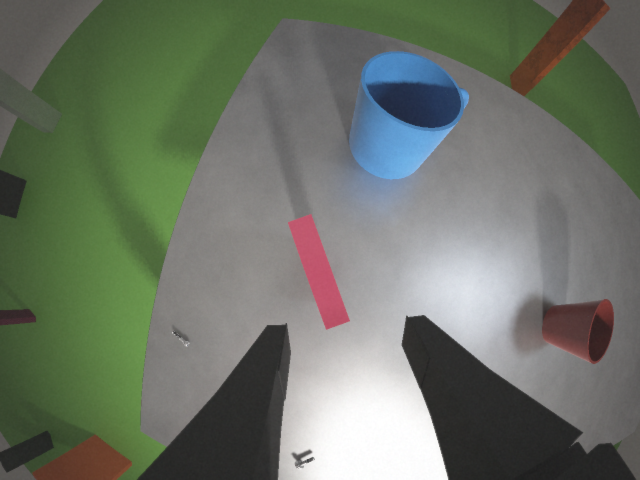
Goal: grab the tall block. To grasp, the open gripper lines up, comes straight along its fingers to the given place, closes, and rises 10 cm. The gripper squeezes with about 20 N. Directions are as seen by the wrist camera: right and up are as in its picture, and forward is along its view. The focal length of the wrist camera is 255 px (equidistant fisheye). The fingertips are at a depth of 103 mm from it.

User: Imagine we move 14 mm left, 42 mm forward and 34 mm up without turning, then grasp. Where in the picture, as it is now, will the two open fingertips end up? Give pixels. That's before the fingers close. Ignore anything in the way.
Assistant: (272, 254) and (358, 250)

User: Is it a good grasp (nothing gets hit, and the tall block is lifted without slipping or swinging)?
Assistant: Yes

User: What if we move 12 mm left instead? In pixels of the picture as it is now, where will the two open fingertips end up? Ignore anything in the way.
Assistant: (262, 337) and (377, 332)

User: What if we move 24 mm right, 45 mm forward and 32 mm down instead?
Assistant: (337, 358) and (412, 350)

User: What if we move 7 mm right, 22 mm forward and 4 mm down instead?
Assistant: (308, 329) and (403, 322)

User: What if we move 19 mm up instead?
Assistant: (288, 295) and (406, 288)

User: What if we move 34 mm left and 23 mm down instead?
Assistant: (220, 377) and (325, 380)

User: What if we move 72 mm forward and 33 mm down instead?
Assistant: (301, 343) and (370, 339)

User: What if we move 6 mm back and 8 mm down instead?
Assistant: (288, 360) and (406, 352)

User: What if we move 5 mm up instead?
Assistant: (288, 326) and (404, 319)
